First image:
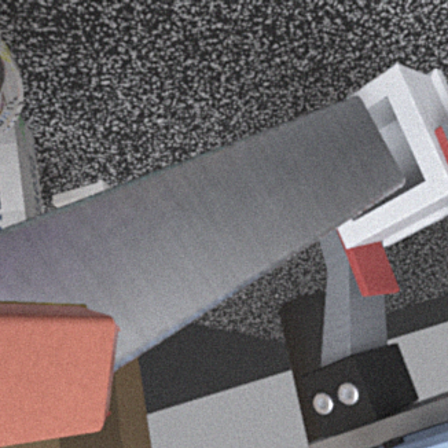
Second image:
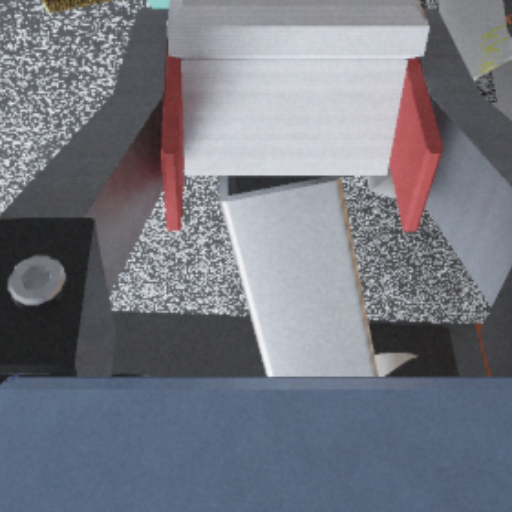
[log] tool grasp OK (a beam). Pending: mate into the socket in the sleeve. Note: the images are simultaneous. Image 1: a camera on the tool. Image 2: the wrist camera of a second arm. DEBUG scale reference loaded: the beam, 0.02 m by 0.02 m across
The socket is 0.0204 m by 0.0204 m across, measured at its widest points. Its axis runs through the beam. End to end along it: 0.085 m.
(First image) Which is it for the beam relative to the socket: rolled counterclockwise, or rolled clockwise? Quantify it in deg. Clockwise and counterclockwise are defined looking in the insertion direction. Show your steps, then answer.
Across its leading end, its midline runs from [325, 117] to [373, 202]
Matched to the socket, that would run from [324, 117] to [374, 202]
So it's rolled about 1° clockwise
Final answer: 1° clockwise

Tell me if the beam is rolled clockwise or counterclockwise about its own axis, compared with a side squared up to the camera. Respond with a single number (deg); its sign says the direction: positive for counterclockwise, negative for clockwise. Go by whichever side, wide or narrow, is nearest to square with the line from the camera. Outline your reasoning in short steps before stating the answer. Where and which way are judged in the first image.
Across its leading end, its midline runs from [325, 117] to [373, 202]
Square to the camera, that would run from [327, 115] to [370, 203]
So it's rolled about 5° counterclockwise
Final answer: 5

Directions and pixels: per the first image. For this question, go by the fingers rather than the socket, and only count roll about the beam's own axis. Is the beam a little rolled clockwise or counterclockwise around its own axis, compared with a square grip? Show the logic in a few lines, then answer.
Across its leading end, its midline runs from [325, 117] to [373, 202]
Square in the fingers, that would run from [343, 111] to [355, 206]
So it's rolled about 28° counterclockwise
Final answer: Counterclockwise

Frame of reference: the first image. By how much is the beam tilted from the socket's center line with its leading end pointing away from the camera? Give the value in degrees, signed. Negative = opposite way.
-6

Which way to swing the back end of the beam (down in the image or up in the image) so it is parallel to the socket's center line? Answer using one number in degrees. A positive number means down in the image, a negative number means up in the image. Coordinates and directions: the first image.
-16

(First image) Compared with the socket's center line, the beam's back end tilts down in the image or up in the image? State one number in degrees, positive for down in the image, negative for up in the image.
16
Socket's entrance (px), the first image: [369, 161]
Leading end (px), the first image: [349, 160]
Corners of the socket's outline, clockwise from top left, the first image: [316, 142], [387, 95], [426, 181], [353, 222]
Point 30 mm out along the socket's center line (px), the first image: [297, 158]
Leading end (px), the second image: [275, 159]
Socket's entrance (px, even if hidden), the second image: [279, 114]
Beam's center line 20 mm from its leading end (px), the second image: [296, 252]
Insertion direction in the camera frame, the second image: [0.00, -0.80, -0.61]
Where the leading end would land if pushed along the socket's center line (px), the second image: [278, 114]
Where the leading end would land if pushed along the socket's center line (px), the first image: [370, 161]
